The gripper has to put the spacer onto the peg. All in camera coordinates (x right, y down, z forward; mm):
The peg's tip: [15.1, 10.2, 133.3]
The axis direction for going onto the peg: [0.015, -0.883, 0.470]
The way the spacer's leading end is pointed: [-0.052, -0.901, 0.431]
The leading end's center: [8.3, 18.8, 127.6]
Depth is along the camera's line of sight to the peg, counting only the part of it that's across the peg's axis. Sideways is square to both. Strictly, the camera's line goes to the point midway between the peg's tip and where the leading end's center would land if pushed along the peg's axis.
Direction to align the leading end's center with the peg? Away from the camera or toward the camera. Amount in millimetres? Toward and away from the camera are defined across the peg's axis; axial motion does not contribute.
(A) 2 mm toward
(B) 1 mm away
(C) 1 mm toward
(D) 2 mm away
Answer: D
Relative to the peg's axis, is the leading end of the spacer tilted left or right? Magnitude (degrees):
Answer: 4° left
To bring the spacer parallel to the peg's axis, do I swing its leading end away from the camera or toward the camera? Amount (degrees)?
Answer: 3° away
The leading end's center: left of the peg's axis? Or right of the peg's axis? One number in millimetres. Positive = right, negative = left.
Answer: -7
